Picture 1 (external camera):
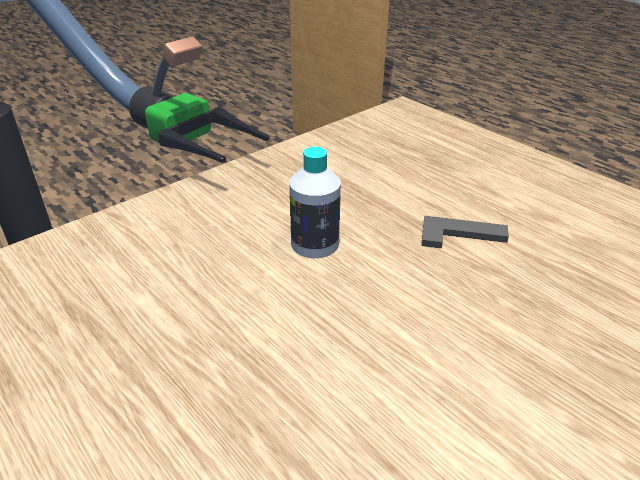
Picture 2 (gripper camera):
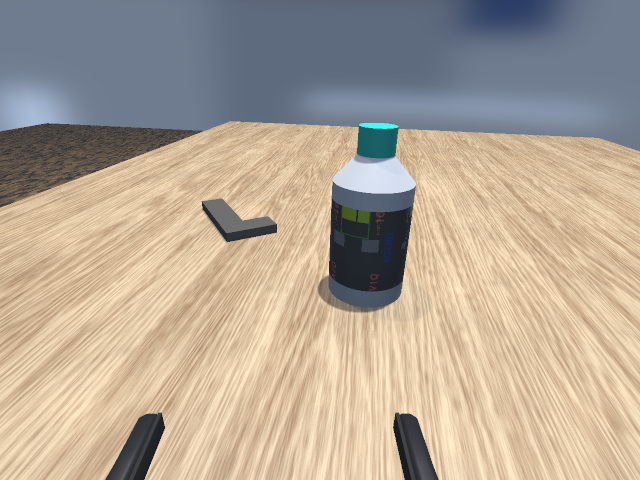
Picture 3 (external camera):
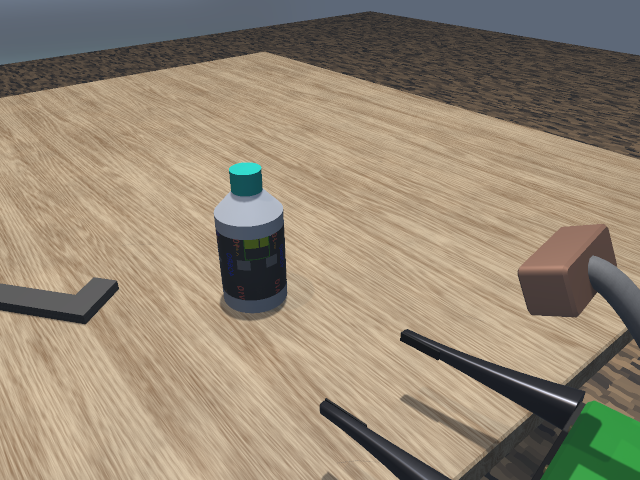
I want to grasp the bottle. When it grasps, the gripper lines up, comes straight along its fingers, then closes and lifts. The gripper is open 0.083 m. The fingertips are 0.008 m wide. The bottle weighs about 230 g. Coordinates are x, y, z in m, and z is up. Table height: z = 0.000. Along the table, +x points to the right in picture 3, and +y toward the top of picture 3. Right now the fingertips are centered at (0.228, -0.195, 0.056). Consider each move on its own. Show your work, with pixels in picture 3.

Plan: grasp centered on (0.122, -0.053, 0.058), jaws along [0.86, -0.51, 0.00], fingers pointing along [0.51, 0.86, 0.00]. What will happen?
Open fingertips: (202, 242) and (274, 266)
Their height above the table: 0.058 m
Way in: clear.
The fingers overlap it by 0.009 m from their tips.
They meet a corner or a slope.
That's too steep for friction to hold.
Answer: It slips out as the fingers close.

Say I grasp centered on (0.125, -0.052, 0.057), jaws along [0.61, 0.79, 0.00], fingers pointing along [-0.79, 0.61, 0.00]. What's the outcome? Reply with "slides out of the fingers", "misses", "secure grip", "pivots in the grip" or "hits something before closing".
Open fingertips: (206, 275) and (271, 235)
Their height above the table: 0.057 m
Way in: a finger hits the bottle at (284, 243).
Answer: hits something before closing

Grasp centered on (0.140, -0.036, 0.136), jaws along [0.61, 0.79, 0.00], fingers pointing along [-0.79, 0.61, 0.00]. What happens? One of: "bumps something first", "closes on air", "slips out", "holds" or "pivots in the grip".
Open fingertips: (217, 183) and (284, 152)
Their height above the table: 0.136 m
Way in: clear.
The fingers overlap it by 0.007 m from their tips.
They meet a corner or a slope.
That's too steep for friction to hold.
Answer: slips out
